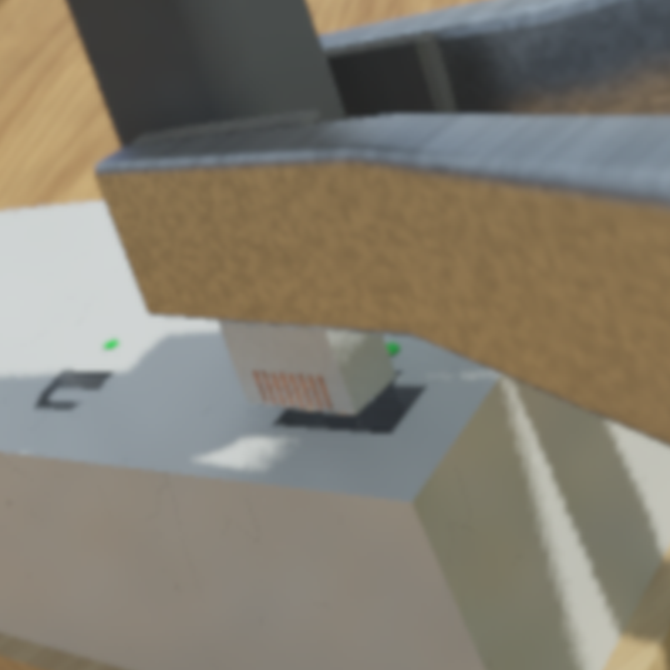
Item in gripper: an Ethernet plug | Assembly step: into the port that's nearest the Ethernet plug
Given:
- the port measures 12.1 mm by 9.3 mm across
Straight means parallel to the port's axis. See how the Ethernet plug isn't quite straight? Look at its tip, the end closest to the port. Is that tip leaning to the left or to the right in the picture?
Left

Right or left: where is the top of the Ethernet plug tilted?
right

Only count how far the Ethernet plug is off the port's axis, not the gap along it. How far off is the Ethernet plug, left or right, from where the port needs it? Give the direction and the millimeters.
1.6 mm left

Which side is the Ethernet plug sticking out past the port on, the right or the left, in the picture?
left

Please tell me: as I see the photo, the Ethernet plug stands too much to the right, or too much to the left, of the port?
Too much to the left

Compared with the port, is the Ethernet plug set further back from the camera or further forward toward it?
Further back

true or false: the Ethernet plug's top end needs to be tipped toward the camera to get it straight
true

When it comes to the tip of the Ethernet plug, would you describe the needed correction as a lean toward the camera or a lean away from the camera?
Away

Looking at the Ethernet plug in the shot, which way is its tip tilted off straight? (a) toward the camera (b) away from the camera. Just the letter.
a
